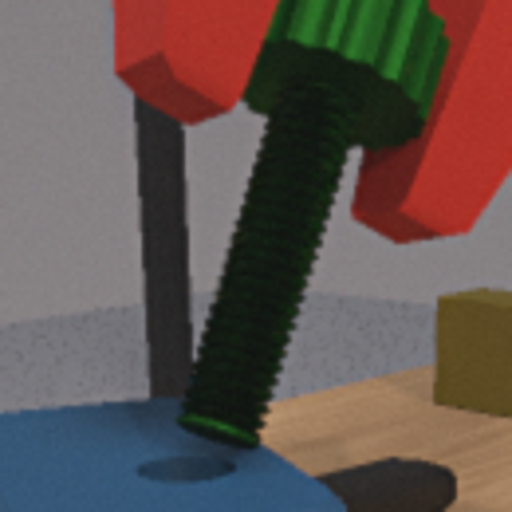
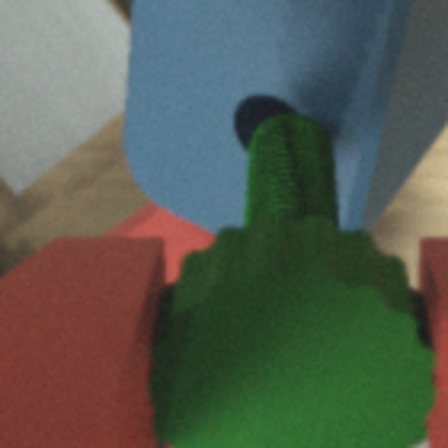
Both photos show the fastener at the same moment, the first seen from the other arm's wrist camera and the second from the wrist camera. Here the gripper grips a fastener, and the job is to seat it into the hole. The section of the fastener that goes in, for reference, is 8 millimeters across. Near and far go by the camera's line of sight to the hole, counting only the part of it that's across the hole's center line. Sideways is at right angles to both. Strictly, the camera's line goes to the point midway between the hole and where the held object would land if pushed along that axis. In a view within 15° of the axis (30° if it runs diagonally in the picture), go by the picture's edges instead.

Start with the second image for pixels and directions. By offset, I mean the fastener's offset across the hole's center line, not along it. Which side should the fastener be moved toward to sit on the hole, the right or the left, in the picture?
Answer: left
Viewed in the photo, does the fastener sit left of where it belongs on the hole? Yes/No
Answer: No
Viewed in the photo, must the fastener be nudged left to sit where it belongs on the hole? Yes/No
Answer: Yes
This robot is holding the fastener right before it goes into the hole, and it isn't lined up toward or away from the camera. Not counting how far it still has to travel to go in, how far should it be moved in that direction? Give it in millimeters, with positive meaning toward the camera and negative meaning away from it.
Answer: -2.3 mm
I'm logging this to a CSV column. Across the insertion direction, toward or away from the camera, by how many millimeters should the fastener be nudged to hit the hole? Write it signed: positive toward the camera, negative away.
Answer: -2.3
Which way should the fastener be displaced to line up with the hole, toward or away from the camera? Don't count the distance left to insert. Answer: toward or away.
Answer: away
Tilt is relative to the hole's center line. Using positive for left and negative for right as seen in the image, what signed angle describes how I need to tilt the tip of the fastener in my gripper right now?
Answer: -16°
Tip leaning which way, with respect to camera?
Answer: Away from the camera.
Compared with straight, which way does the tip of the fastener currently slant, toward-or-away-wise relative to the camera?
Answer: Away from the camera
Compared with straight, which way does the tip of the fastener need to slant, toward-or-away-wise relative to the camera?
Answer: Toward the camera
